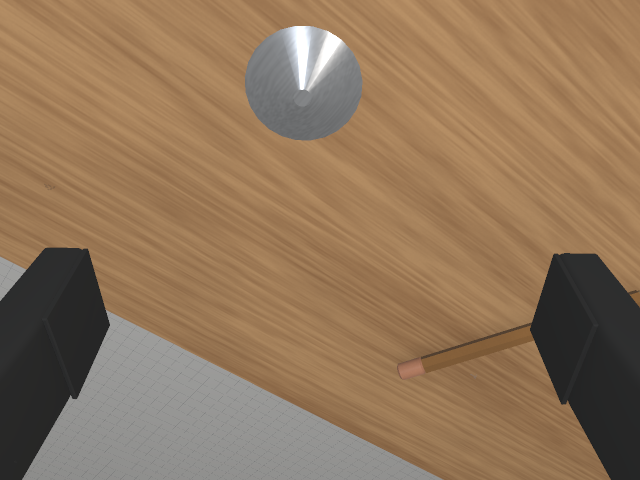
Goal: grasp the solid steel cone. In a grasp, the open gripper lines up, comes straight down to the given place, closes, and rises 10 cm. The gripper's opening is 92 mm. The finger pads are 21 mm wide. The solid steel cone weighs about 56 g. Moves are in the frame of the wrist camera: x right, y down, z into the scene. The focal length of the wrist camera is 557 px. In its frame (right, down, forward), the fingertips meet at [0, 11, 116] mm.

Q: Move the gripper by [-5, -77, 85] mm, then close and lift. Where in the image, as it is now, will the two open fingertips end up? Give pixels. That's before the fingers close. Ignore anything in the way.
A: [179, 54] and [433, 57]

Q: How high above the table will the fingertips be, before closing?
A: 5 mm

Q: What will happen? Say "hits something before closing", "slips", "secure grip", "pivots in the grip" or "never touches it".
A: slips
